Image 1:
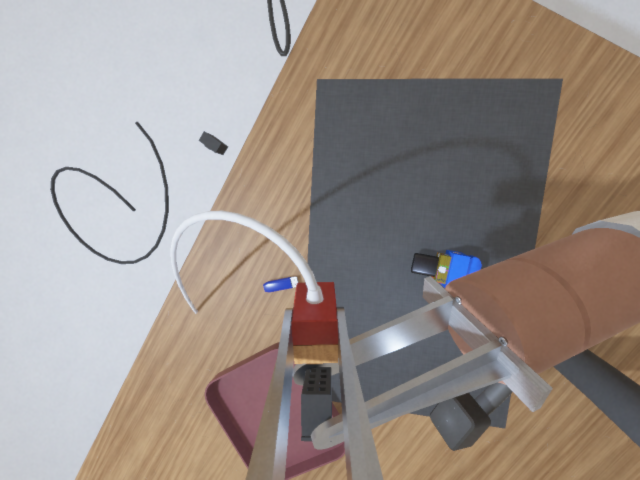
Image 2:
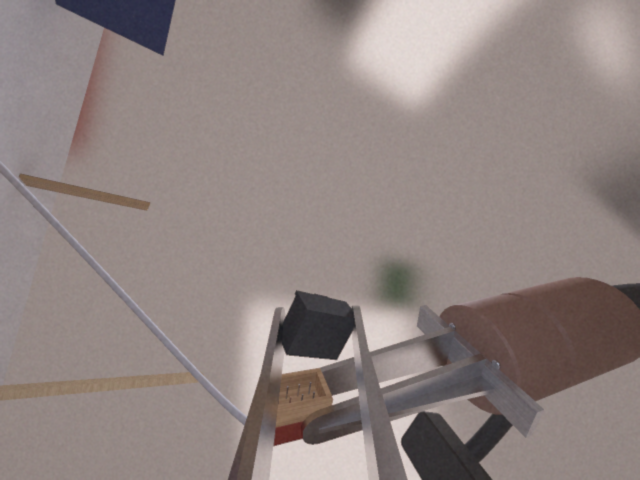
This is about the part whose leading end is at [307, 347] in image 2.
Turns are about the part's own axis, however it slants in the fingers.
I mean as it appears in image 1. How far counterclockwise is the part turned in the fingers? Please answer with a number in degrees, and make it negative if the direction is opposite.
-25
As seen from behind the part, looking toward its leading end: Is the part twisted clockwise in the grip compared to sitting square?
No
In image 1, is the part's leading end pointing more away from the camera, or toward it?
Toward
